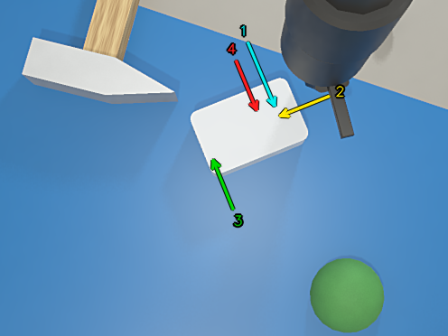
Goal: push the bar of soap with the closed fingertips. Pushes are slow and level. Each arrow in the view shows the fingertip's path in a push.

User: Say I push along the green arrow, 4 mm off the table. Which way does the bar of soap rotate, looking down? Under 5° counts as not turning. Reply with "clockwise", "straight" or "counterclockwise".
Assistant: clockwise
